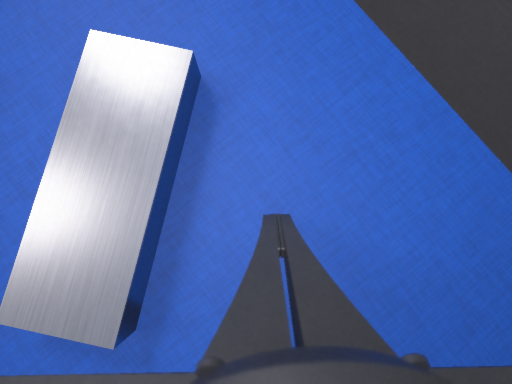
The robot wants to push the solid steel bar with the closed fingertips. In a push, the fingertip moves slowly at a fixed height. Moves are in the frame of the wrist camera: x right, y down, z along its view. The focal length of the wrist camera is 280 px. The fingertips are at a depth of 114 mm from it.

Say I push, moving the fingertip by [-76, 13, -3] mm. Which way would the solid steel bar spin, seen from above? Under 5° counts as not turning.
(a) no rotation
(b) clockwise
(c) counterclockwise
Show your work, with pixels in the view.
The push goes from [276, 217] to [85, 251].
In the view, it goes mostly left.
The center of mass is at [113, 181]. Projected to the push's height, it's at [107, 179].
The push's line passes below the center of mass.
Pushing left, below the center of mass, turns it clockwise.
Answer: b
